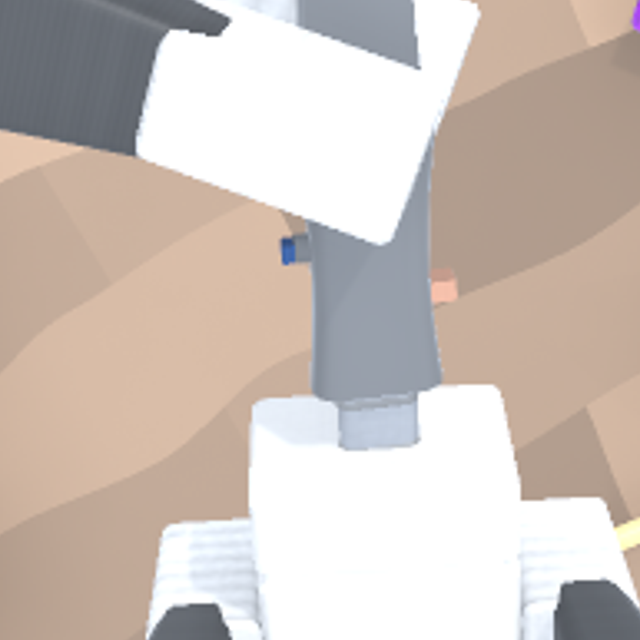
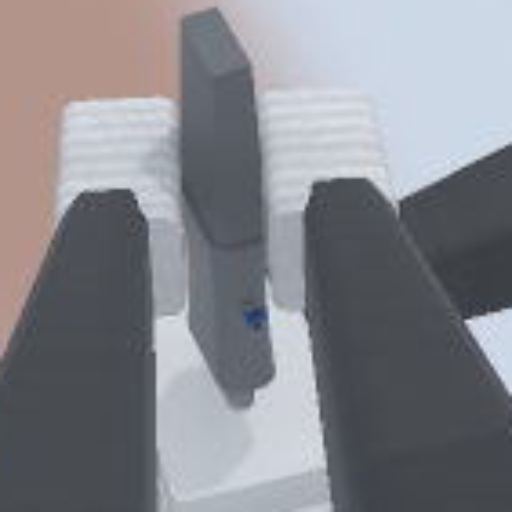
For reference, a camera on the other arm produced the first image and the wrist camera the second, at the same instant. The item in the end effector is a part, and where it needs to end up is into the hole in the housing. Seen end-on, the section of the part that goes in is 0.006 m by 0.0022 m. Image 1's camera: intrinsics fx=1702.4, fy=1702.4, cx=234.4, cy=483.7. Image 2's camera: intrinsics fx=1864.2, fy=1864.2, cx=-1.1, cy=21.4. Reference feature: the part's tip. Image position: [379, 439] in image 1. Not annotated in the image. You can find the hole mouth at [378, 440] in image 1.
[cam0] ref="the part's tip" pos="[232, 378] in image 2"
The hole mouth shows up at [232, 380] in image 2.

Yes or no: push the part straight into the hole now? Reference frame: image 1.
No. Turn the part 6° clockwise, as seen from its back end. Then push it straight in.
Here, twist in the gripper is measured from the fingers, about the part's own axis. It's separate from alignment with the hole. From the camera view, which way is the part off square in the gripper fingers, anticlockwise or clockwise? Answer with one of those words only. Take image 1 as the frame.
anticlockwise
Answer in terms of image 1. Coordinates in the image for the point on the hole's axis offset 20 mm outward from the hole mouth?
[364, 194]
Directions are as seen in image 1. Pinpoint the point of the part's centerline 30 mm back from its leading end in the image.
[357, 50]
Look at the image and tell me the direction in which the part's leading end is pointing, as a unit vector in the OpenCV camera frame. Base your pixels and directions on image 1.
[0.09, 0.84, 0.54]
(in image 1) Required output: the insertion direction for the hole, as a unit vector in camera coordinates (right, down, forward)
[0.09, 0.84, 0.54]
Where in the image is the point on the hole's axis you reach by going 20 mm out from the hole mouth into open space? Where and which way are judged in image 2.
[226, 237]
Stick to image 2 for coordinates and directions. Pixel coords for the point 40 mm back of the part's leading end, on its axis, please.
[215, 60]
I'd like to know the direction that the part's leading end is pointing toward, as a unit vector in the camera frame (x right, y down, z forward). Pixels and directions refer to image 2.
[0.12, 0.69, 0.71]
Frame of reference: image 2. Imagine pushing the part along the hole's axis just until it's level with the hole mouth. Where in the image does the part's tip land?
[232, 379]
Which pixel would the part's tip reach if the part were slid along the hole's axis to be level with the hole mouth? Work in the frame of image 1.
[379, 440]
